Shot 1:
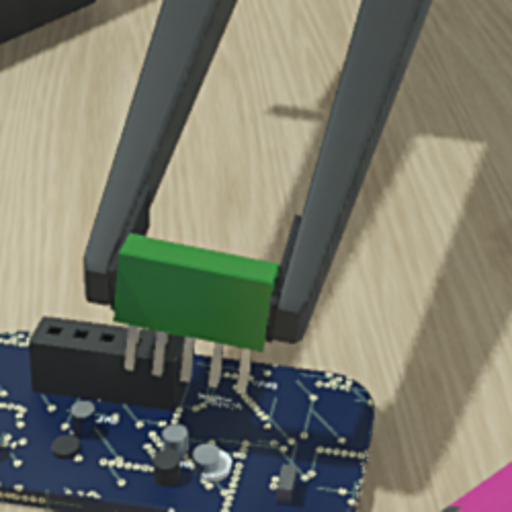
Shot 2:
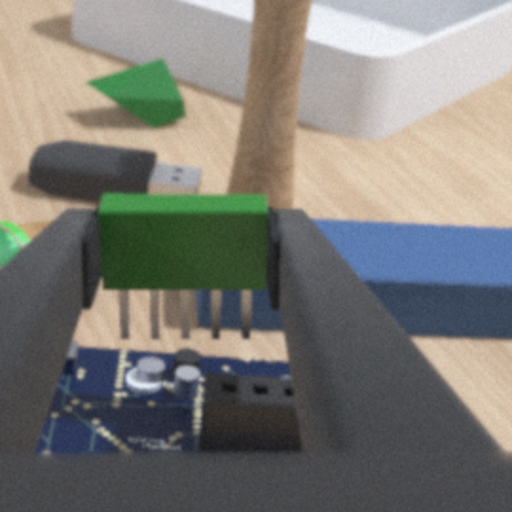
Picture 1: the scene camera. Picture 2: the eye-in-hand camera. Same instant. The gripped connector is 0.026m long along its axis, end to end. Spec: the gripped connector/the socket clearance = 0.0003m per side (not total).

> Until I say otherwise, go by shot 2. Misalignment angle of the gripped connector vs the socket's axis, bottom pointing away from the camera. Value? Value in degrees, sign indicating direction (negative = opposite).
3

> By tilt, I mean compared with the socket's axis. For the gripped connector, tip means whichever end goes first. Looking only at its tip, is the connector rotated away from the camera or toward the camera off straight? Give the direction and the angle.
Away from the camera, 3°

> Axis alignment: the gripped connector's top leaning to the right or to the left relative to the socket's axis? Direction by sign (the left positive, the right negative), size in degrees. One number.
5

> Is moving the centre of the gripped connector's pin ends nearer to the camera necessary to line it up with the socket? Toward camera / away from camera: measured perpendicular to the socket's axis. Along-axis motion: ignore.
yes
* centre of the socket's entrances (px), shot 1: (108, 336)
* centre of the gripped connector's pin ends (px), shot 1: (185, 378)
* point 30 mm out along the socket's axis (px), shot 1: (103, 201)
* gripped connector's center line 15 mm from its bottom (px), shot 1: (194, 309)
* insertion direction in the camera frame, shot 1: [-0.07, 0.90, 0.42]
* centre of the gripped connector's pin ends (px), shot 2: (185, 337)
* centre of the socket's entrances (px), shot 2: (291, 391)
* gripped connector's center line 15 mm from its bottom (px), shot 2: (184, 261)
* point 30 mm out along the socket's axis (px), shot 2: (314, 227)
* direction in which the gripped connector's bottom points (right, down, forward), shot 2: [-0.01, 0.90, 0.44]
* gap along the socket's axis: 2 mm
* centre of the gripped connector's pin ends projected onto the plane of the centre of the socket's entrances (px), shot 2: (184, 347)
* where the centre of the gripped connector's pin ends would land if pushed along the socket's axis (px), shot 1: (185, 387)

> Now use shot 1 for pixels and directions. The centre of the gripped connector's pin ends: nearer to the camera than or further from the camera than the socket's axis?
nearer

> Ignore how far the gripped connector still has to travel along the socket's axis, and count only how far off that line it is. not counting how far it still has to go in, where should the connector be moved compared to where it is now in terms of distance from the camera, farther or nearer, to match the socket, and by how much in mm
farther, 15 mm

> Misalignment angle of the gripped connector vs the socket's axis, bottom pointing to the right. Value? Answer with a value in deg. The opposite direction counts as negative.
-5
